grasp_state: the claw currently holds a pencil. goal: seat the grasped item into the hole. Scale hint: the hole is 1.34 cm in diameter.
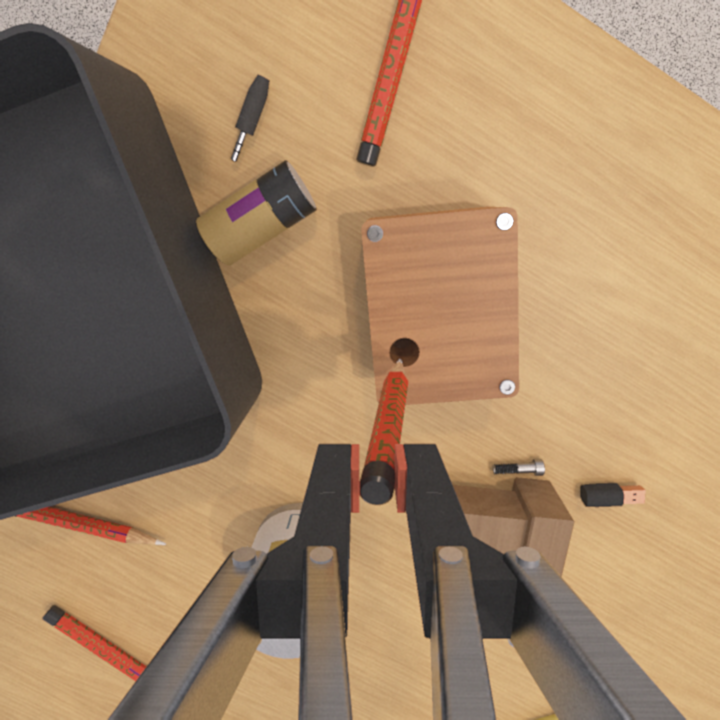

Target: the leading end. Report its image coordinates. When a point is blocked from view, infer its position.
(400, 360)
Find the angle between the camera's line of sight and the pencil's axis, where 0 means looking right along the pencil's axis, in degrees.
23°
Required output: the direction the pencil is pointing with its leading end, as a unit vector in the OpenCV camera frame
[0.14, -0.39, 0.91]
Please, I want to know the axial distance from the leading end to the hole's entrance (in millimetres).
1.1 mm
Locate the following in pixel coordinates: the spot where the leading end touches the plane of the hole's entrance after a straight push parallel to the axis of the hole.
(399, 359)
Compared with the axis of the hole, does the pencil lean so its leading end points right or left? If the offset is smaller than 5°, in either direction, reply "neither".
right
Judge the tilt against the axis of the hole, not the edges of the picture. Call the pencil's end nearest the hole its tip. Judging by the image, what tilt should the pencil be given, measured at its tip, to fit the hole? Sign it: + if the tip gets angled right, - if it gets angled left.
-7°
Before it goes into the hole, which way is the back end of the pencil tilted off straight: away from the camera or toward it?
The back end is tilted 6° away from the camera.
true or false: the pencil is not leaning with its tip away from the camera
true
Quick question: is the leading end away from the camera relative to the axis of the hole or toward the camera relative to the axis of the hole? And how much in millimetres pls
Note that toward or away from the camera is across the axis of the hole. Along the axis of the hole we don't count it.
away, 3.1 mm
